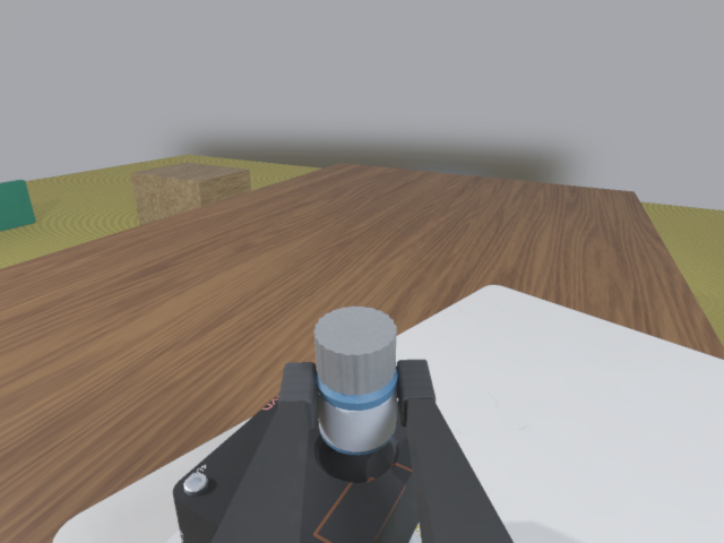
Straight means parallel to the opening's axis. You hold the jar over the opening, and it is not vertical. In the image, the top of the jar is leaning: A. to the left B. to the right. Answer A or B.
A

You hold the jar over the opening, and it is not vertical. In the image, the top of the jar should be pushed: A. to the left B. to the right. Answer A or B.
B

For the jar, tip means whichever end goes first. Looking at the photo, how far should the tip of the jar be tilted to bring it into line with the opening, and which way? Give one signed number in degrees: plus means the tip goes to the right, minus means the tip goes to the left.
-2°

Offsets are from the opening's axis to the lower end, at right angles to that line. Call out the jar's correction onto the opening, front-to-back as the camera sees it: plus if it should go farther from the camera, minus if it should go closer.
+3.8 mm

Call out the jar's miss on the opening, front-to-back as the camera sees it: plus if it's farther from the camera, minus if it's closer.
-3.8 mm

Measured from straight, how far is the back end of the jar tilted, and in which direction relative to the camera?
6°, toward the camera
